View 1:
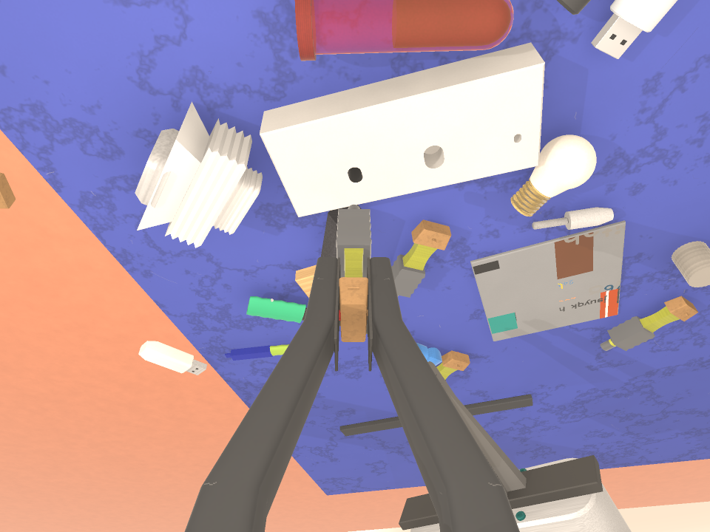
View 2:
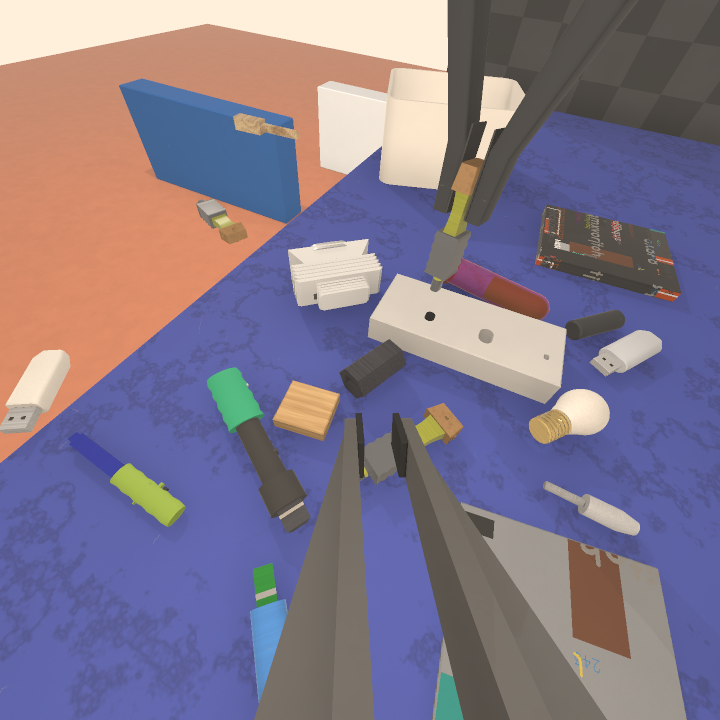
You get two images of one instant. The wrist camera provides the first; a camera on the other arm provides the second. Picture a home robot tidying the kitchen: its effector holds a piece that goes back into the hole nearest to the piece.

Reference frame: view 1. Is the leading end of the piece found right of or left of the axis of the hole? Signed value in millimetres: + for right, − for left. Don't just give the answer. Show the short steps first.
Tip at (353, 211), hole at (355, 175)
Gap along the axis ≈ 22.3 mm
Pushed straight in, it lands at (352, 178)
Its miss has a component of 2.8 px left
Scale that way ≈ 2.27 px/mm
Offset = 2.8 / 2.27 = 1.2 mm
Final answer: -1.2
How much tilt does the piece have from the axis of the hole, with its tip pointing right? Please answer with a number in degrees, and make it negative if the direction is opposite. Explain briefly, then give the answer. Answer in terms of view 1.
Tip at (353, 211)
50 mm back along its center line: (353, 294)
If it were straight, that would be at (358, 310)
The difference has a component of 3.6 px left
At about 3.03 px/mm, that's 3.6 / 3.03 = 1.2 mm
Its tail end leans asin(1.2 / 50) = 1° that way, so its tip points right
Final answer: 1
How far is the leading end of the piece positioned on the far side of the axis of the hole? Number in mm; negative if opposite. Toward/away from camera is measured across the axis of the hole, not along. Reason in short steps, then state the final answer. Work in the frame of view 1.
View 1: tip at (353, 211), hole at (355, 175)
View 2: tip at (435, 288), hole at (429, 316)
Let g be the gap along the axis, d the offset away from view 1's camera, and s the offset to the right in view 1
s ≈ -1.2 mm
In view 1 it looks 14.7 mm out along the axis: 0.6 g + 0.8 d = 14.7
In view 2 it looks 15.3 mm out along the axis: 0.73 g - 0.65 d - 0.21 s = 15.3
Solving: g = 22.2 mm, d = 1.7 mm
Final answer: 1.7
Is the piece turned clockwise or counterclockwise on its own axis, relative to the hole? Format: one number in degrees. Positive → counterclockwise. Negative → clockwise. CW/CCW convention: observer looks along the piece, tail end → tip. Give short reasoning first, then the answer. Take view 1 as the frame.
Across its tip, its midline runs from (347, 211) to (360, 211)
Matched to the hole, that would run from (348, 213) to (359, 210)
So it's rolled about 15° clockwise
Final answer: -15
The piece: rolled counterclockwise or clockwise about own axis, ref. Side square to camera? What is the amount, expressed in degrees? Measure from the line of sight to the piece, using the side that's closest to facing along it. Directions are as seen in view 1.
0°
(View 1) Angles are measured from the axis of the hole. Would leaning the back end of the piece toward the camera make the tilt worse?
Yes
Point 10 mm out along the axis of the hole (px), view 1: (355, 189)
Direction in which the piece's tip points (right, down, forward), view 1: [0.00, -0.63, 0.78]
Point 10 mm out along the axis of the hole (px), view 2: (433, 304)
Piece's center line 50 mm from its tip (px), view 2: (466, 194)
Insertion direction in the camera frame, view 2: [-0.05, 0.60, 0.80]
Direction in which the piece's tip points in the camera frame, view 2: [-0.13, 0.71, 0.70]
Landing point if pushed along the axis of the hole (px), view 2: (426, 317)
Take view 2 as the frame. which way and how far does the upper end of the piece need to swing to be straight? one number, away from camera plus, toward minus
-9°
